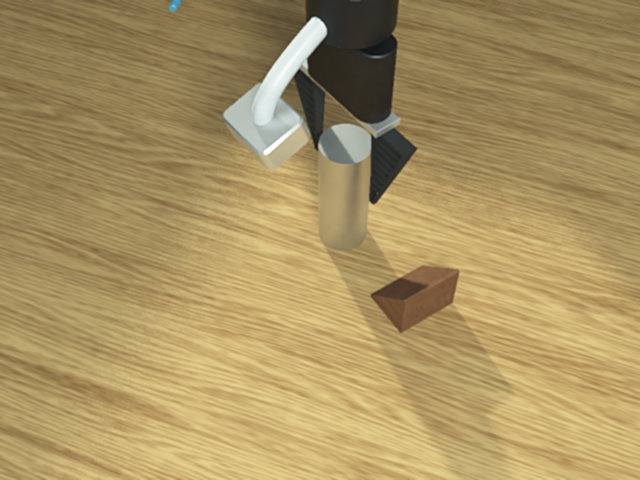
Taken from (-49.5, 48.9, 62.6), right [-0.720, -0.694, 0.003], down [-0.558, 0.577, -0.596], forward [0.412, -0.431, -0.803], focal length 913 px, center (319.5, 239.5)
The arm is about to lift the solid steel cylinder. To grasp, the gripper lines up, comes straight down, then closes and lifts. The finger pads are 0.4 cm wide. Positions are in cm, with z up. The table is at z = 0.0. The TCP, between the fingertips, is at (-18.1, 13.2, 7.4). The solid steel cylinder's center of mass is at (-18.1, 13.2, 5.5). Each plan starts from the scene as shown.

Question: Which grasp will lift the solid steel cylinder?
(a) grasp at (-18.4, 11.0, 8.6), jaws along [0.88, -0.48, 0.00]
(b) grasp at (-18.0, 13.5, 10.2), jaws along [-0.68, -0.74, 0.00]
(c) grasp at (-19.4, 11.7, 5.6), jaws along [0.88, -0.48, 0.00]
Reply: (b)

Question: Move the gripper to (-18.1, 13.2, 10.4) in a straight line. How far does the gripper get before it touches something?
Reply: All the way

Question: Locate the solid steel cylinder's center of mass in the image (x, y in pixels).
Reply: (344, 190)

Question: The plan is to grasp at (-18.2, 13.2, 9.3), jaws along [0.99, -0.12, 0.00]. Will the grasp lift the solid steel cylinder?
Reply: Yes.

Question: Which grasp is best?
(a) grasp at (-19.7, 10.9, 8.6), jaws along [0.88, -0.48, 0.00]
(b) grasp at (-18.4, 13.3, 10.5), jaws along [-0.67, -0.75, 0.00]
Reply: (b)

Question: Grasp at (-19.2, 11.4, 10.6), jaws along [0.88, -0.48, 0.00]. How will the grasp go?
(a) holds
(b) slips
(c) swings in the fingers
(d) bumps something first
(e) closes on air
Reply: b

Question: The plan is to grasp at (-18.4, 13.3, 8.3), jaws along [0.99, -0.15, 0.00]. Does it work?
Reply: Yes.

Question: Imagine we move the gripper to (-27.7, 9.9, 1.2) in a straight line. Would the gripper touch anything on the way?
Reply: Yes.

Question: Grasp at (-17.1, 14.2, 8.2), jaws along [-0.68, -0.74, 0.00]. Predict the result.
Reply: A finger hits the solid steel cylinder on the way in.

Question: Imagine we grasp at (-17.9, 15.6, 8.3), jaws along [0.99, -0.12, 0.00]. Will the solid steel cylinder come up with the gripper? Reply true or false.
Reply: false
